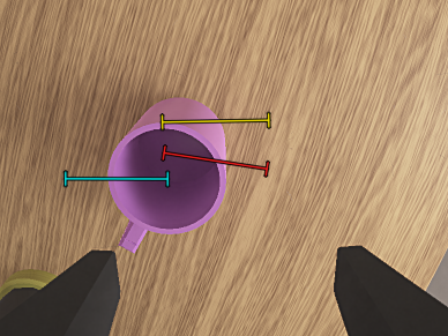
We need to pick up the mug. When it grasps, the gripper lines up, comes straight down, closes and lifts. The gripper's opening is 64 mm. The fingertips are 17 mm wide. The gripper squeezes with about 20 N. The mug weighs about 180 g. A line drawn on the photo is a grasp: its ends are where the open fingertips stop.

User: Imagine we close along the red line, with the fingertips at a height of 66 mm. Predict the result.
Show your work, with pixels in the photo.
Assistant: Open fingertips: [164, 152] and [266, 168]
Way in: clear.
The fingers overlap it by 20 mm from their tips.
Width at the pads: 10 mm
Once gripped, the pads press on it about 10° from head-on.
Weight: about 180 g
Center of mass: [170, 164], 37 mm horizontally from the middle of where it's gripped
The pads can hold that.
Answer: It's held firmly, and lifts cleanly.
